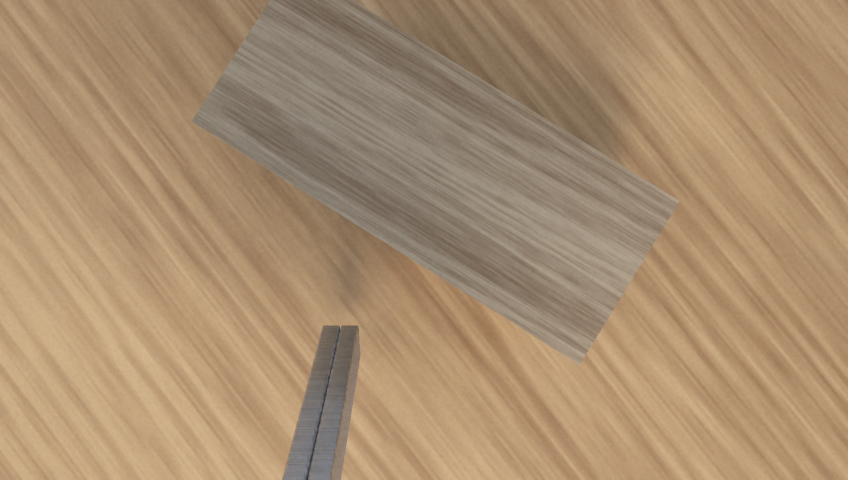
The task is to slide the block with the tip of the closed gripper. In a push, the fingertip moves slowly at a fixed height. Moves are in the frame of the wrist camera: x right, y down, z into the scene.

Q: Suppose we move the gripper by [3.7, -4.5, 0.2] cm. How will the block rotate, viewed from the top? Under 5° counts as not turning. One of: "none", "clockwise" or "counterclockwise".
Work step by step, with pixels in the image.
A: The push goes from [342, 338] to [472, 178].
In the image, it goes mostly up.
The center of mass is at [433, 176].
The push's line passes right of the center of mass.
Pushing up, right of the center of mass, turns it counterclockwise.
Answer: counterclockwise

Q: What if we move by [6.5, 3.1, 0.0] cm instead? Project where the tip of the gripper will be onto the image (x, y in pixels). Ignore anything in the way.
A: [574, 448]
